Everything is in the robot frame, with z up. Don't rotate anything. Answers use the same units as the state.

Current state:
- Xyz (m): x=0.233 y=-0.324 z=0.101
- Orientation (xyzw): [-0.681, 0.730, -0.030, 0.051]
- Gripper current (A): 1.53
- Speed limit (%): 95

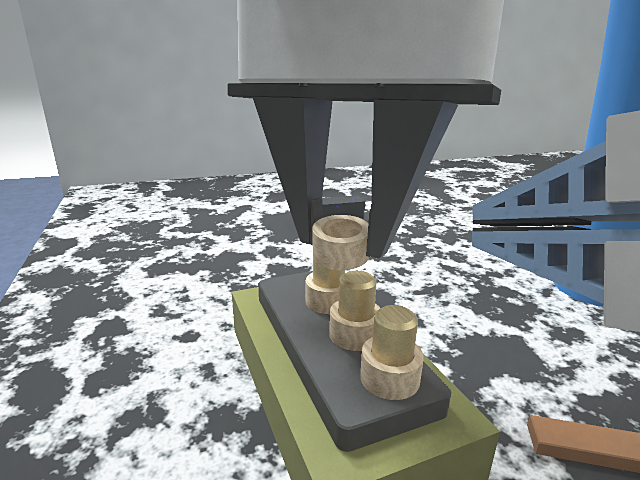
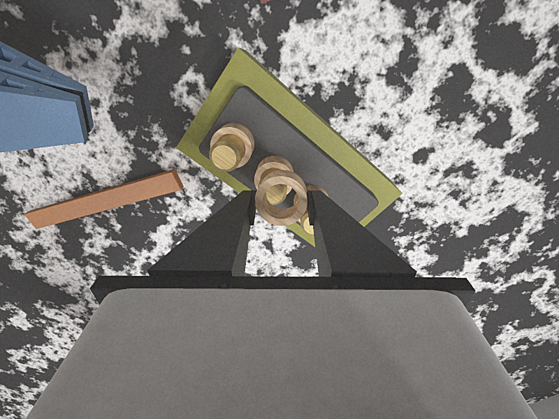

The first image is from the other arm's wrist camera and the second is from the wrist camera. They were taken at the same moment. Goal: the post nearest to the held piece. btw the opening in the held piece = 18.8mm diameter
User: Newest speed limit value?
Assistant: 95%
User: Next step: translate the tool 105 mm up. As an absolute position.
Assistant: x=0.233 y=-0.324 z=0.206
